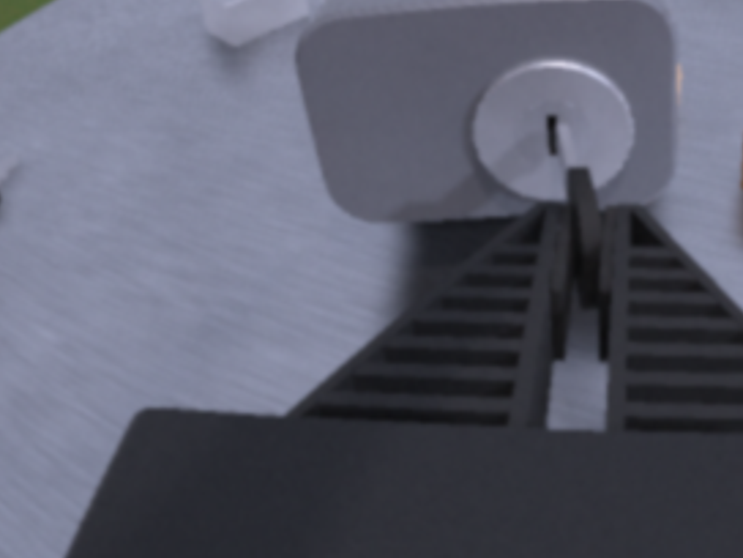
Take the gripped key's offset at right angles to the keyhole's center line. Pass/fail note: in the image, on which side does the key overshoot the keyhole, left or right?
Right
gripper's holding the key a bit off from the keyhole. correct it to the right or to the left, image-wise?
to the left
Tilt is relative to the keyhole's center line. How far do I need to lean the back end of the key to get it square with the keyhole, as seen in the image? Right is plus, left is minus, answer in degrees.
-7°
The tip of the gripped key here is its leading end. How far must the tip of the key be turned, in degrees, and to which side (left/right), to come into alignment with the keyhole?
7 degrees, right
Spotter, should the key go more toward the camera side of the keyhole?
No
